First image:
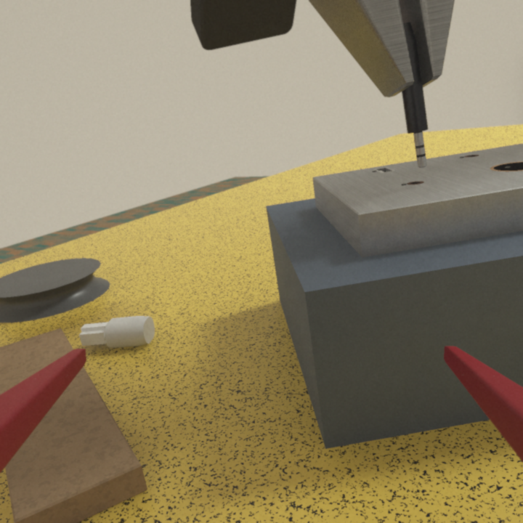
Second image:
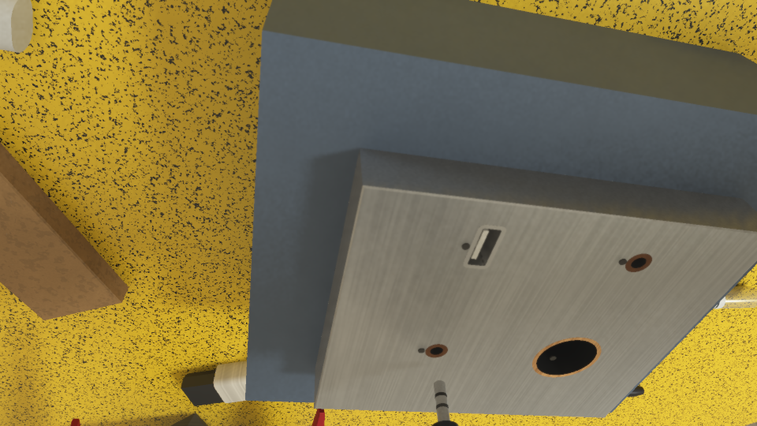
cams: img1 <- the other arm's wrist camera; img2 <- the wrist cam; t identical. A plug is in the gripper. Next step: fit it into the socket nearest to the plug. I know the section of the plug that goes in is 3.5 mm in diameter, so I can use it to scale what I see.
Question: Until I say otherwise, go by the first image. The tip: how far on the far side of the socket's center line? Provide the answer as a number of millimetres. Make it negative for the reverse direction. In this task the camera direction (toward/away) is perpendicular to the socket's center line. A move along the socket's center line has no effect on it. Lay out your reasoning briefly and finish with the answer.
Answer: The first image: tip at (422, 167), socket at (415, 183)
The second image: tip at (439, 382), socket at (436, 350)
Let g be the gap along the axis, d the offset away from the first image's camera, and s the offset to the right in the first image
s ≈ 3.1 mm
In the first image it looks 5.9 mm out along the axis: 0.98 g + 0.19 d = 5.9
In the second image it looks -1.0 mm across the axis (right is positive): 0.66 d + 0.75 s = -1.0
Solving: g = 7.0 mm, d = -5.0 mm
Answer: -5.0

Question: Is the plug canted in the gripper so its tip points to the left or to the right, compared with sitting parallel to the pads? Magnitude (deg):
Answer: 0 degrees

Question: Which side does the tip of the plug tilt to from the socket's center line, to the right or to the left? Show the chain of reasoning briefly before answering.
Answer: Tip at (422, 167)
50 mm back along its center line: (404, 32)
If it were straight, that would be at (414, 30)
The difference has a component of 10.2 px to the left
At about 2.87 px/mm, that's 10.2 / 2.87 = 3.6 mm
Its back end leans asin(3.6 / 50) = 4° that way, so its tip points to the right
Answer: Right
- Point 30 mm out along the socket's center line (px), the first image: (410, 106)
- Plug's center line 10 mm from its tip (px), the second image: (443, 414)
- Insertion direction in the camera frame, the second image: [-0.07, -0.64, 0.77]
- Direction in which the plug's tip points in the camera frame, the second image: [-0.01, -0.61, 0.79]
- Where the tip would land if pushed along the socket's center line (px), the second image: (435, 362)
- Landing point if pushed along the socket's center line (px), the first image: (423, 184)
